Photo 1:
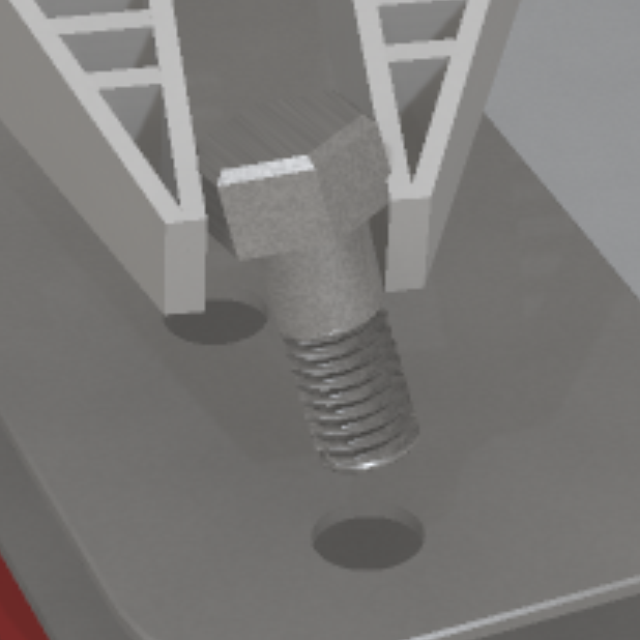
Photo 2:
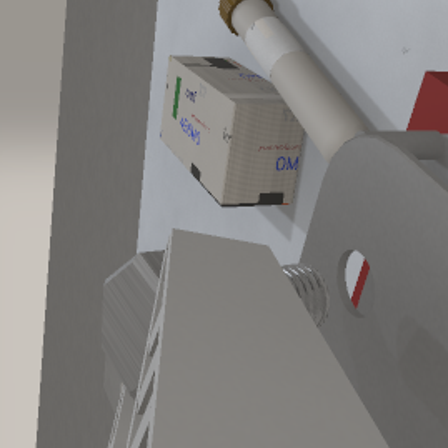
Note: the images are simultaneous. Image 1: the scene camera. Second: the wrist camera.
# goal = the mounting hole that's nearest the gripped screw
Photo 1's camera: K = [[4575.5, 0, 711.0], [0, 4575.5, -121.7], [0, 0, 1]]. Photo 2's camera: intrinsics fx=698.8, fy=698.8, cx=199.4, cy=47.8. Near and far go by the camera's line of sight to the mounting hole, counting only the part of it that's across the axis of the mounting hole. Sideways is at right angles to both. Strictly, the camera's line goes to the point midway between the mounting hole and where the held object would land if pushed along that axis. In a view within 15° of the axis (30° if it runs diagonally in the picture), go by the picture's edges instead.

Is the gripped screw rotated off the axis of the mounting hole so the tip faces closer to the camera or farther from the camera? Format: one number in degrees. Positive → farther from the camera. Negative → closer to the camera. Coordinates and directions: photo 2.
17

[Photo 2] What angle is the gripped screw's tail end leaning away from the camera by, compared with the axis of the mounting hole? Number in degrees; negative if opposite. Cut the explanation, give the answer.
-17

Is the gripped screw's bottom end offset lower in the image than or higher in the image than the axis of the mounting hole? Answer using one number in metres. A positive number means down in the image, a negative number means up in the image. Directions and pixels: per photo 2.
0.0011

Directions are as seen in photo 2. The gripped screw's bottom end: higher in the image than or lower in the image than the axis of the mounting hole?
lower

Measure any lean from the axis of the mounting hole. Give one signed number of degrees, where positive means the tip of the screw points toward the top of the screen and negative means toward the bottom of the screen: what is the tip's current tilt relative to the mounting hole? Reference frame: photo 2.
2

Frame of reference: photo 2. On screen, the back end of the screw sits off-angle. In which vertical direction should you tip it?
Up

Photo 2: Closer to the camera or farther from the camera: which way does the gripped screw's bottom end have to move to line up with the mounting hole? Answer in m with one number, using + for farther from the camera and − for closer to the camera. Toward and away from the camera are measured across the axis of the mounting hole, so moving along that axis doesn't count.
0.0002

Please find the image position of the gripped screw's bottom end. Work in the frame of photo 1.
(370, 447)

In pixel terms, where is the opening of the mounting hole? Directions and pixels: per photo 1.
(368, 535)

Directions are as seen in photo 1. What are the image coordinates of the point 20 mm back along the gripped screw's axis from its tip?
(314, 255)

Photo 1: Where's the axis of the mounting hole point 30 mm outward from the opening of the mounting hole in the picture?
(365, 264)

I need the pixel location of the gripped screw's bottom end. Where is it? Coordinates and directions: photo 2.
(307, 295)

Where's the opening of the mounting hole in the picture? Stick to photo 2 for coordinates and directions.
(355, 283)

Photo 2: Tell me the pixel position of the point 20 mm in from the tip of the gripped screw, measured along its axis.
(207, 313)

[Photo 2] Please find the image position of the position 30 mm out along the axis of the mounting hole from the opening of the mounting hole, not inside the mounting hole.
(180, 301)

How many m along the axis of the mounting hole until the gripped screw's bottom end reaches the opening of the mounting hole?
0.0091 m

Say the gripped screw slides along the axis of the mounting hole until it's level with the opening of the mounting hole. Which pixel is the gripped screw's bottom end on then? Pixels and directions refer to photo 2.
(357, 290)

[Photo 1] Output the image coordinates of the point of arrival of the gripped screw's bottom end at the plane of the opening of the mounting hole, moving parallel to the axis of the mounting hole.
(370, 528)

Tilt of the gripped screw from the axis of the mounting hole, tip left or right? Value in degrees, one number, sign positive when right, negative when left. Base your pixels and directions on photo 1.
14

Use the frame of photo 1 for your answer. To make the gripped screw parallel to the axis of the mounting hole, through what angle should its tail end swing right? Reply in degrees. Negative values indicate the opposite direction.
14
